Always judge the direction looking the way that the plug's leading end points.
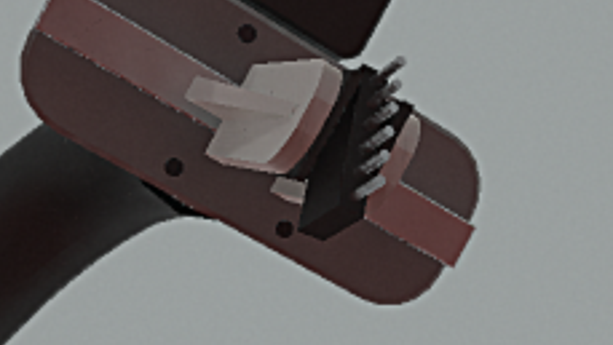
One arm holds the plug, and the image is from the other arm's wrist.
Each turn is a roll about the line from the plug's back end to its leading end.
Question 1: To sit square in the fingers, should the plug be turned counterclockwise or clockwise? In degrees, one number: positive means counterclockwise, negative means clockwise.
10
